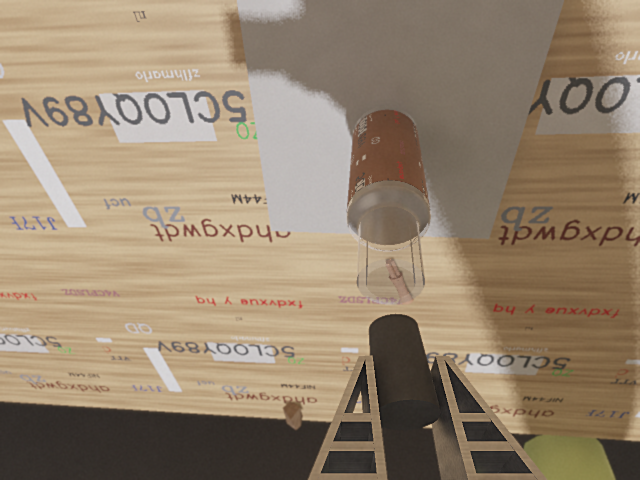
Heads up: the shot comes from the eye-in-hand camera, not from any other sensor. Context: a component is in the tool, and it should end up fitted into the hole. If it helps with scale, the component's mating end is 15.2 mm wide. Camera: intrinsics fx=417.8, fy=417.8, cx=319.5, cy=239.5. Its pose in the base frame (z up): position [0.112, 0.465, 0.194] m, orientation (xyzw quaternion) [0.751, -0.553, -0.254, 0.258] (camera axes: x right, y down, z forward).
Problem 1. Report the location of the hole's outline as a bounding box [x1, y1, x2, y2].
[365, 265, 415, 298]
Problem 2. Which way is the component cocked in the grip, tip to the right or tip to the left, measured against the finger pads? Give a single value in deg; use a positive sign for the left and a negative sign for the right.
0
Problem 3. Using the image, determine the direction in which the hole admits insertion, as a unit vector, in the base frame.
[0.00, 0.00, -1.00]
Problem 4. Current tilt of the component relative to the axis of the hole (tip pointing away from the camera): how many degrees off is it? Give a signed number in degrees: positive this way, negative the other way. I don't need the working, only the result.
-1
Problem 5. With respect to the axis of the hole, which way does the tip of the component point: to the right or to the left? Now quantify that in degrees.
5 degrees left
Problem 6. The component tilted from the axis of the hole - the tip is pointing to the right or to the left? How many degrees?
5 degrees left
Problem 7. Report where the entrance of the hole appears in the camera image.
(390, 282)
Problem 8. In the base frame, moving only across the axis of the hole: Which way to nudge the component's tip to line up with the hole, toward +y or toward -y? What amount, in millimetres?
1 mm -y
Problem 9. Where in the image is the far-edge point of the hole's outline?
(391, 298)
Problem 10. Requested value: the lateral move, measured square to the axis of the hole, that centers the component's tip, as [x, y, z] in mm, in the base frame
[-2.0, -0.5, 0.0]
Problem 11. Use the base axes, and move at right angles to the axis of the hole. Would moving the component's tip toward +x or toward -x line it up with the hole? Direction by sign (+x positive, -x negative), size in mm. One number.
-2
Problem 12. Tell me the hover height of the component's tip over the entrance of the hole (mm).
19
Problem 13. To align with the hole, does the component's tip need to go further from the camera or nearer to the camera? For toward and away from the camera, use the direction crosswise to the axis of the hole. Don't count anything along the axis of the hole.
further
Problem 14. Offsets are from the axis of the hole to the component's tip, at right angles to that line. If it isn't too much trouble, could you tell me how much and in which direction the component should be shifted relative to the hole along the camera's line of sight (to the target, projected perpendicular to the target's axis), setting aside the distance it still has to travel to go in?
2 mm away from the camera
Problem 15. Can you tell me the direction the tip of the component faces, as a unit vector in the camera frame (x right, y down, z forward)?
[0.00, -0.67, 0.74]
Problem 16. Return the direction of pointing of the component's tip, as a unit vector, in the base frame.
[-0.02, 0.09, -1.00]
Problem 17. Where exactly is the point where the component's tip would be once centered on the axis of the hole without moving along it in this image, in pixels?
(392, 333)
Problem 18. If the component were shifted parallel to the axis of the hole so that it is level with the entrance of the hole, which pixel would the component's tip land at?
(391, 278)
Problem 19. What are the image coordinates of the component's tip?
(393, 329)
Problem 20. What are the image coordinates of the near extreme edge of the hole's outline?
(389, 265)
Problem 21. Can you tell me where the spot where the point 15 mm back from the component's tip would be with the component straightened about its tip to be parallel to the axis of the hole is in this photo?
(395, 377)
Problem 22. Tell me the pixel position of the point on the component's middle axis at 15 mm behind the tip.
(400, 377)
